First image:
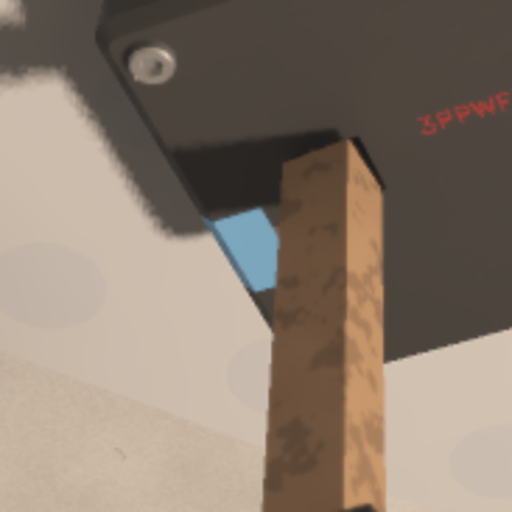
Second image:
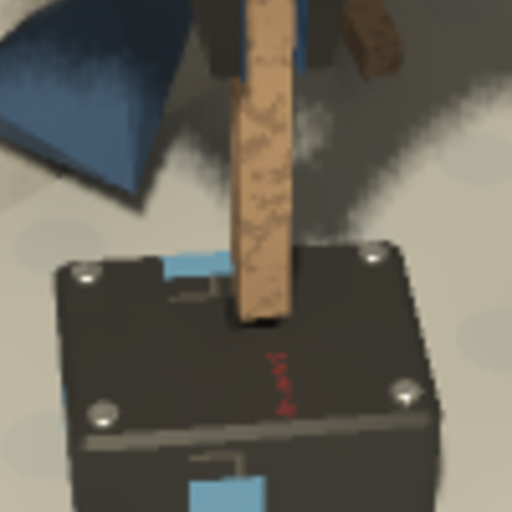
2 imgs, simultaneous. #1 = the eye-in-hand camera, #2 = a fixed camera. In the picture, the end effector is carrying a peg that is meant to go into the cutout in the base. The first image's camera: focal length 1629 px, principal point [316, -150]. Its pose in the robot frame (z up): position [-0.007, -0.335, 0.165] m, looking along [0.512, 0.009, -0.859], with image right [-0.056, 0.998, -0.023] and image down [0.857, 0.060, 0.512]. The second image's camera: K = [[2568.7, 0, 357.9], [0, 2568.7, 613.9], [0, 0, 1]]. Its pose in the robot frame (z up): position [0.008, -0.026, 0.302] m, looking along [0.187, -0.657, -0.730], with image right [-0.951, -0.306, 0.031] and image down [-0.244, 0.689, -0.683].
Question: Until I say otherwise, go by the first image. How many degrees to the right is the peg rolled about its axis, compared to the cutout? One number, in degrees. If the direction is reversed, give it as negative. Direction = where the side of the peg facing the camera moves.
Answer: -5
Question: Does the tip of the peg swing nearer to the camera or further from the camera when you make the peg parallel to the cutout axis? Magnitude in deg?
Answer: 0°
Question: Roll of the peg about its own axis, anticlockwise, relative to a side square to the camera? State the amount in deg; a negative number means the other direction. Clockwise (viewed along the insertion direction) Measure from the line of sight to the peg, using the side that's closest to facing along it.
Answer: 28
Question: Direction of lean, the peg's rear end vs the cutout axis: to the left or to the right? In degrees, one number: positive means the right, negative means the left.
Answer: 0
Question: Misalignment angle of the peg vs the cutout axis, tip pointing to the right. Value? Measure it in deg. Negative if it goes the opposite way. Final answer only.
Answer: 0
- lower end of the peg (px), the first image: [332, 174]
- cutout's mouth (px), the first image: [337, 173]
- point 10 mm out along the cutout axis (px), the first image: [336, 239]
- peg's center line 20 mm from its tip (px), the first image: [329, 314]
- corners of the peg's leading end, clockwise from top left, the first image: [282, 161], [348, 136], [381, 186], [316, 210]
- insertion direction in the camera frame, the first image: [0.02, -0.51, 0.86]
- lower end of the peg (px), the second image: [260, 302]
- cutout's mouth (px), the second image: [251, 311]
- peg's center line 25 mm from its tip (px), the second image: [260, 178]
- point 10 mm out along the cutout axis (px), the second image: [251, 263]
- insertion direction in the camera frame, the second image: [-0.03, 0.68, 0.73]
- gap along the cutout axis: 1.7 mm
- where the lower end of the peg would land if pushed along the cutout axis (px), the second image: [260, 310]
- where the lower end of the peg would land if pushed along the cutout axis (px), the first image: [332, 163]
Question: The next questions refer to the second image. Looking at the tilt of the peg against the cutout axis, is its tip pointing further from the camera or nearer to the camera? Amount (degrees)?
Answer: 0°
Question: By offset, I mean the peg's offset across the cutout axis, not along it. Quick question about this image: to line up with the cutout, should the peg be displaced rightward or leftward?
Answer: It should be displaced leftward.
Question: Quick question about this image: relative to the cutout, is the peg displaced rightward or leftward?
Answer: It's displaced rightward.
